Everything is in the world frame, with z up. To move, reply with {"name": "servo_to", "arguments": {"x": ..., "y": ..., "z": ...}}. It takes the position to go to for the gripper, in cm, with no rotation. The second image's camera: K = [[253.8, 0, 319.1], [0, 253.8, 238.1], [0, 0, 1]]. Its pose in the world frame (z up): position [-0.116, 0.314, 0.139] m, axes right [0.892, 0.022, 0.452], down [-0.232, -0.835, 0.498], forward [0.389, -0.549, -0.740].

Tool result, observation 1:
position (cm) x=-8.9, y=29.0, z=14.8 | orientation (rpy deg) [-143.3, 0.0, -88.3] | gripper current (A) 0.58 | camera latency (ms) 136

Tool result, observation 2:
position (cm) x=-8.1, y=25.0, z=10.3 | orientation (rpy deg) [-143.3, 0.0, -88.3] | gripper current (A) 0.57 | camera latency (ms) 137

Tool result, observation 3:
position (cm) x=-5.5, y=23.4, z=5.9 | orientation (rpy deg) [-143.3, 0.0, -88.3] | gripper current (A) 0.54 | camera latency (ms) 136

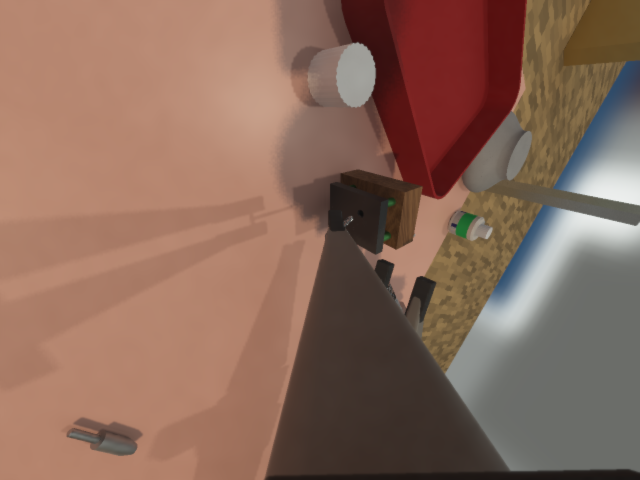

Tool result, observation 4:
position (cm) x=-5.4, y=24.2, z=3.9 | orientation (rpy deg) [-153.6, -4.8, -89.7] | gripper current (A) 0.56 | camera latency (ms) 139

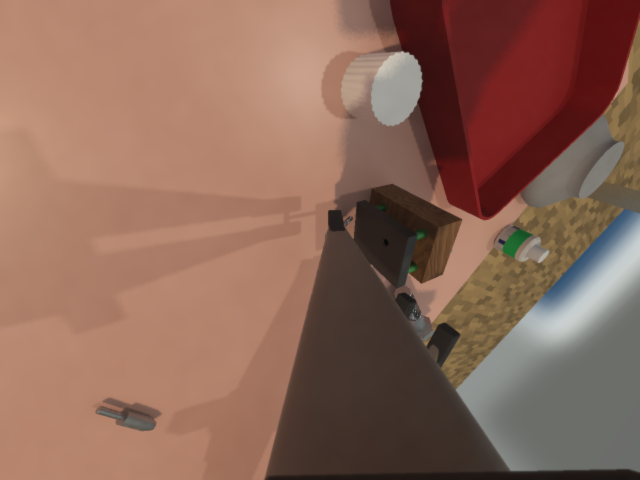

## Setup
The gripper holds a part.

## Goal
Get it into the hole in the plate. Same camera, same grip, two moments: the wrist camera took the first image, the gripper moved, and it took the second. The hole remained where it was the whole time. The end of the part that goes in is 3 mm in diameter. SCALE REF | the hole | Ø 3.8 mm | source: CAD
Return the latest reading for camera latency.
139 ms

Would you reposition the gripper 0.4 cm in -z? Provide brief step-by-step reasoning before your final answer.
Now at x=-5.4, y=24.2, z=3.9
Move by x=0.0, y=0.0, z=-0.4
x: -5.4 + 0.0 = -5.4
y: 24.2 + 0.0 = 24.2
z: 3.9 - 0.4 = 3.5
So: {"name": "servo_to", "arguments": {"x": -5.4, "y": 24.2, "z": 3.5}}

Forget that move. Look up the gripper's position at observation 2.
x=-8.1, y=25.0, z=10.3

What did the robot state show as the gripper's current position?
x=-5.4, y=24.2, z=3.9
